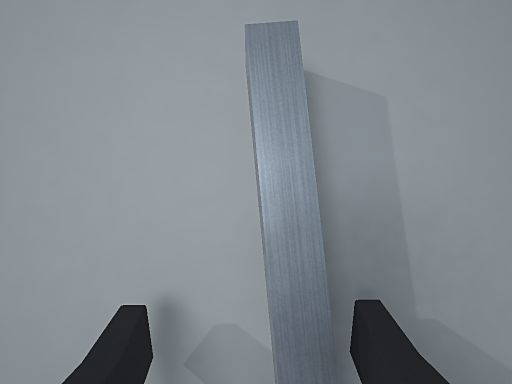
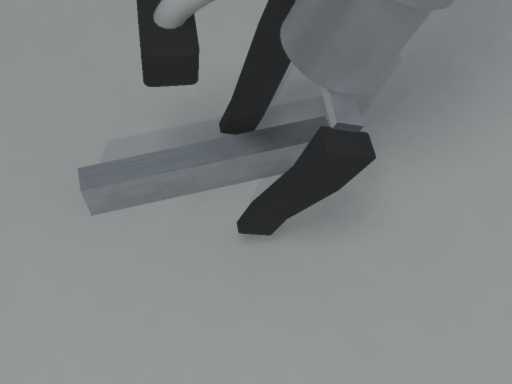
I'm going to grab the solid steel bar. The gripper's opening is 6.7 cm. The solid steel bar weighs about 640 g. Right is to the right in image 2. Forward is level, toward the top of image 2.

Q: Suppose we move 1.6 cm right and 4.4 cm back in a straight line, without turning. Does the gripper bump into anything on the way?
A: Yes.
